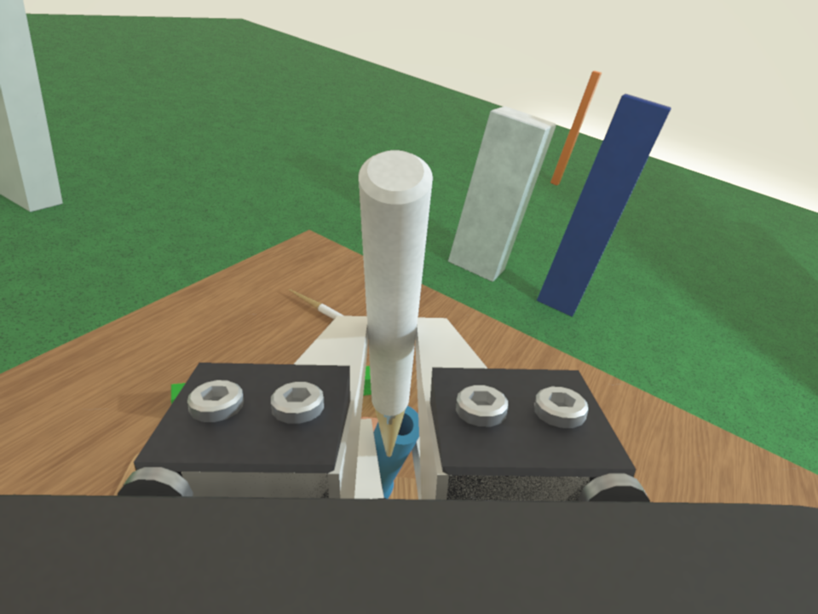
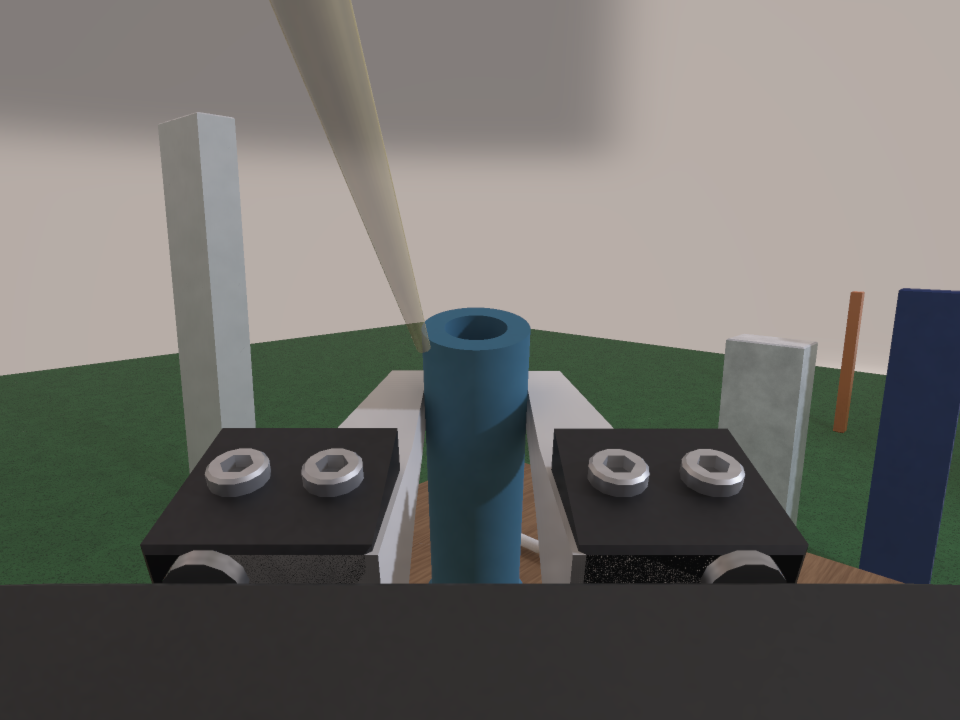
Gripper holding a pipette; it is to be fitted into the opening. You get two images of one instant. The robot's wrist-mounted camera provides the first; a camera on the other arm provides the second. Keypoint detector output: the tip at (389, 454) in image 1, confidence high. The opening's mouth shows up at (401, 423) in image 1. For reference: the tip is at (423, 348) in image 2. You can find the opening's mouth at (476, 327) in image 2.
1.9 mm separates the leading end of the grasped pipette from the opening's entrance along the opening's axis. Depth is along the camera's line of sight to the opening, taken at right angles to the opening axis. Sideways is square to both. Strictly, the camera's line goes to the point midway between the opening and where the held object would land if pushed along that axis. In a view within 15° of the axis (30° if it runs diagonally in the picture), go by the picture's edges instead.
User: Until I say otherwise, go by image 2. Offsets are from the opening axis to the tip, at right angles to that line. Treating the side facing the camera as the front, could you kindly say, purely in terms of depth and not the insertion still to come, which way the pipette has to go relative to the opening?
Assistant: Toward the back
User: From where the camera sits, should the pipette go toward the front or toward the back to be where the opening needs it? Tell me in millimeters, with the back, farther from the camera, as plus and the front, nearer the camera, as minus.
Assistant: +10 mm
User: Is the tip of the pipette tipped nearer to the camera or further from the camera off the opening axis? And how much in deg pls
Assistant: Further, 6°
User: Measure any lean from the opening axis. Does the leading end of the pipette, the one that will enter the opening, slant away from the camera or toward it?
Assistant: away
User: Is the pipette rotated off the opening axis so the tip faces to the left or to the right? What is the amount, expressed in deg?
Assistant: Right, 13°
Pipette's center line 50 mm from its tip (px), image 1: (390, 390)
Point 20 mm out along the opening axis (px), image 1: (416, 392)
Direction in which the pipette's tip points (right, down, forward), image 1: [-0.04, 0.52, 0.85]
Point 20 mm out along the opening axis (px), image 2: (476, 169)
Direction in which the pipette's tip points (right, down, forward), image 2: [0.22, 0.82, 0.53]
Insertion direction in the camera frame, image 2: [0.00, 0.90, 0.44]
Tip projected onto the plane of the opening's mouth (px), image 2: (424, 363)
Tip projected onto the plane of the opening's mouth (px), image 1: (387, 456)
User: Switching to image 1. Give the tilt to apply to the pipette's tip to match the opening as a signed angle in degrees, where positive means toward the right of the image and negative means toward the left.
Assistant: -7°
